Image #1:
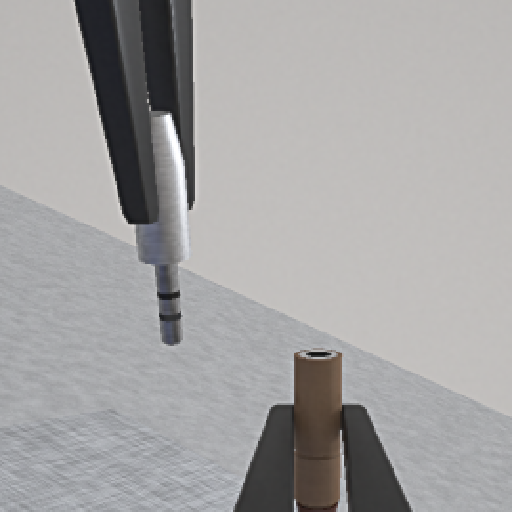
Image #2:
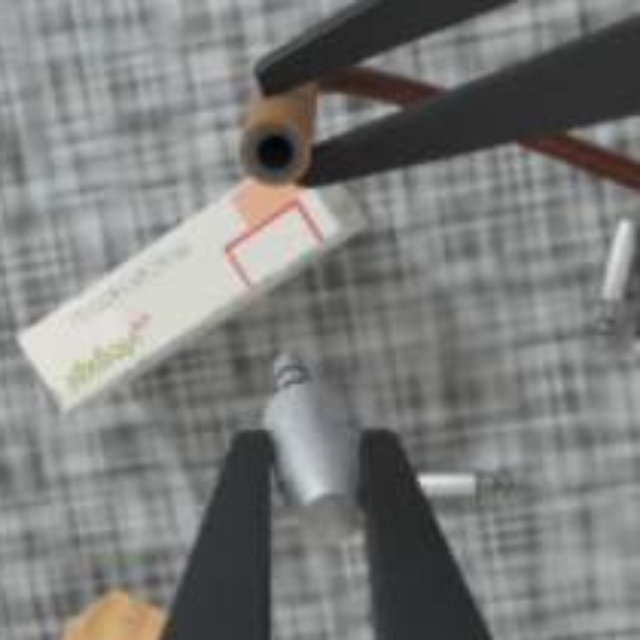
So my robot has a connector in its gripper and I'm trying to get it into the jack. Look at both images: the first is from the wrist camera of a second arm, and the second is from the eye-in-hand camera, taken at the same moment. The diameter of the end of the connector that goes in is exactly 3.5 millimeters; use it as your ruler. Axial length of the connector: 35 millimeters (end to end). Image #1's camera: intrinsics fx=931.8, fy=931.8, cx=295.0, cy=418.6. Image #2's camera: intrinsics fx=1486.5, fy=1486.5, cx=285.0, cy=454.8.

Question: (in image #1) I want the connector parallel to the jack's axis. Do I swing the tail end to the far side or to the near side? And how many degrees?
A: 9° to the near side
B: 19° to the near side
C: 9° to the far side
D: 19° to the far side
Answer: C

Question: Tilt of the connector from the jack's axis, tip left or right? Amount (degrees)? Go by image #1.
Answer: Right, 2°

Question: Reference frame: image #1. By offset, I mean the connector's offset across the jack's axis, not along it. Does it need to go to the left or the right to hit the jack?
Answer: right

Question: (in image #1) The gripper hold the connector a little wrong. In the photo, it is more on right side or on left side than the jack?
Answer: Left side

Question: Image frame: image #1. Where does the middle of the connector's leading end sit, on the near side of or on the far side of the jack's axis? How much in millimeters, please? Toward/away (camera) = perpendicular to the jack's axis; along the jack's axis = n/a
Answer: Far side, 7.8 mm

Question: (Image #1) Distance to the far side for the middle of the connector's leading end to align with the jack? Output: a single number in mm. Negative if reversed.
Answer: -7.8
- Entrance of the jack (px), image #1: (318, 354)
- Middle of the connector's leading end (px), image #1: (173, 342)
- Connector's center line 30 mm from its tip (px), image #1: (154, 147)
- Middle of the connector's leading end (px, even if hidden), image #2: (288, 365)
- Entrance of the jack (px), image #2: (275, 152)
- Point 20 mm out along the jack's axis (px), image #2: (261, 217)
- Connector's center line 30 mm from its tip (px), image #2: (324, 494)
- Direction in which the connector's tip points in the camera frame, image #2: [-0.11, -0.45, 0.89]
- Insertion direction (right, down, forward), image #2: [0.05, -0.47, 0.88]
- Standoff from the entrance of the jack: 0.3 mm
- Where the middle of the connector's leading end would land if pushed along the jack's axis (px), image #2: (288, 363)
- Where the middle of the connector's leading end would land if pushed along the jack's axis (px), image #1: (173, 344)

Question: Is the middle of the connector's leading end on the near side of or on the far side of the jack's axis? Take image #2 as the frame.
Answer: Far side
